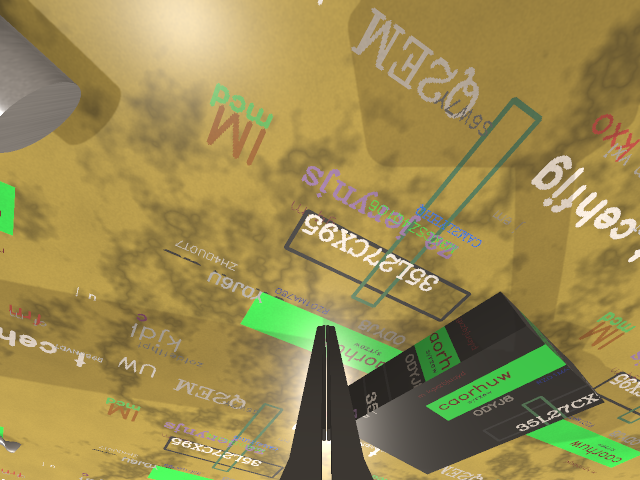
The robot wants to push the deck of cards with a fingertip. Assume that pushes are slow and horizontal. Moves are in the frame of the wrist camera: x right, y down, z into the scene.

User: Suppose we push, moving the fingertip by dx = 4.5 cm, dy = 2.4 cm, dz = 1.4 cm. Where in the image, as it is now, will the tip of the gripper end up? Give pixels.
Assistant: (429, 377)

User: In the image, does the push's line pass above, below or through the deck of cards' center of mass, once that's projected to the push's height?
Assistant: Through it

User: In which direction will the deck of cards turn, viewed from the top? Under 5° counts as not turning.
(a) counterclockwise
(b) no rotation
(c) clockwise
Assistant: b

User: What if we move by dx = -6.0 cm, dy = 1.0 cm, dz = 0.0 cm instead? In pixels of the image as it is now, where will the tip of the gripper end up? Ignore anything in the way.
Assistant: (172, 357)

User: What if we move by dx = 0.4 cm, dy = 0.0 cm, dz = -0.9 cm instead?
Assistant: (337, 338)
